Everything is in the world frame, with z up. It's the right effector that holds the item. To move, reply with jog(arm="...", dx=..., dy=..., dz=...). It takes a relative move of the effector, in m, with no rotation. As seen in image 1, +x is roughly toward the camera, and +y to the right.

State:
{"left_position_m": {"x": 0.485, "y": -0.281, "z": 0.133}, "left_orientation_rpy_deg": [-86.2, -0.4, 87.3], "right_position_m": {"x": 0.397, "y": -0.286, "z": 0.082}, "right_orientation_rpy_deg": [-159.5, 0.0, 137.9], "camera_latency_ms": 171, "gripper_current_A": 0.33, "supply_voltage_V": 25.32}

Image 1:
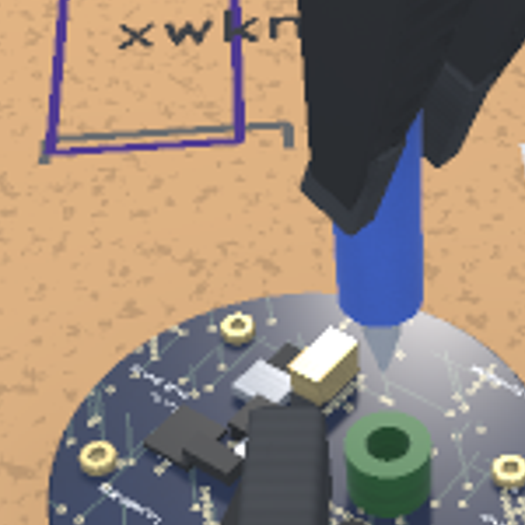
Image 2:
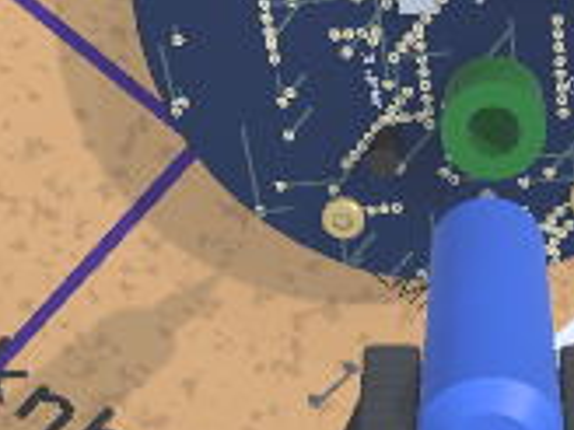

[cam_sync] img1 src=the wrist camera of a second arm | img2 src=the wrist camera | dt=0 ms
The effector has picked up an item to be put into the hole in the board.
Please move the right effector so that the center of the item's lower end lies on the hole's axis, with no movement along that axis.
jog(arm="right", dx=-0.001, dy=0.000, dz=0.000)
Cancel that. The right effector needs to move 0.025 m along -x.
jog(arm="right", dx=-0.025, dy=0.000, dz=0.000)
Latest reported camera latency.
171 ms
